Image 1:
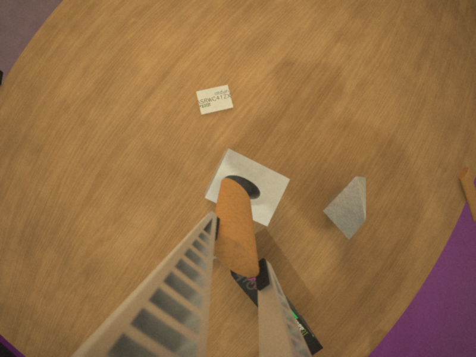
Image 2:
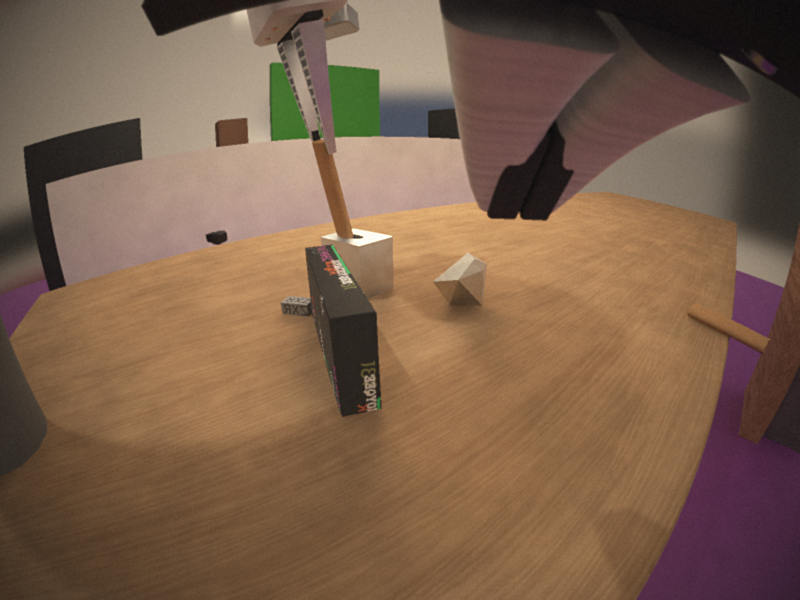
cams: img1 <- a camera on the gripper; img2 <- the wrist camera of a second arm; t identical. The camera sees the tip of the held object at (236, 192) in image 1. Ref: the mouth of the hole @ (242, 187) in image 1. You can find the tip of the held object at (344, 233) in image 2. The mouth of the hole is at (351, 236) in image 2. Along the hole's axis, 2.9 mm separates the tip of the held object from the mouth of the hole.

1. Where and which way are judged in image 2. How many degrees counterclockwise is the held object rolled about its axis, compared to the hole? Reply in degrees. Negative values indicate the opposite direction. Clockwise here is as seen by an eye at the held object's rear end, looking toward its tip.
-19

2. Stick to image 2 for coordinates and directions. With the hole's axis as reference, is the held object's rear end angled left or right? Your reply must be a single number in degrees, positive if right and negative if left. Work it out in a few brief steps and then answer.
Tip at (344, 233)
50 mm back along its center line: (331, 183)
If it were straight, that would be at (342, 180)
The difference has a component of 10.9 px left
At about 1.11 px/mm, that's 10.9 / 1.11 = 9.8 mm
Its rear end leans asin(9.8 / 50) = 11° that way, so its tip points right
=> -11

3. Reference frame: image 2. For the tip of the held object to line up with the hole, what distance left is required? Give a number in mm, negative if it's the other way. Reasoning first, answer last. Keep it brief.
Tip at (344, 233), hole at (351, 236)
Gap along the axis ≈ 2.9 mm
Pushed straight in, it lands at (345, 236)
Its miss has a component of 6.5 px left
Scale that way ≈ 1.06 px/mm
Offset = 6.5 / 1.06 = 6.1 mm
=> -6.1

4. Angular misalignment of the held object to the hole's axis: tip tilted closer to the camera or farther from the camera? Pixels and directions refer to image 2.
Farther
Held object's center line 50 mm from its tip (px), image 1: (235, 219)
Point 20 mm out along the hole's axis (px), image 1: (246, 189)
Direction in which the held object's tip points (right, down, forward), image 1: [0.00, -0.27, 0.96]
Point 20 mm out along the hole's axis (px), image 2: (350, 215)
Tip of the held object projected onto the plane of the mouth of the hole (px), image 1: (235, 192)

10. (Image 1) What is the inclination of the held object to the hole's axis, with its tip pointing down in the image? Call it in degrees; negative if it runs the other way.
-13

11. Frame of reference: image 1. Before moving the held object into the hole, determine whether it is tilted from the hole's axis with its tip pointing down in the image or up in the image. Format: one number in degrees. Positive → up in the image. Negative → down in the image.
13
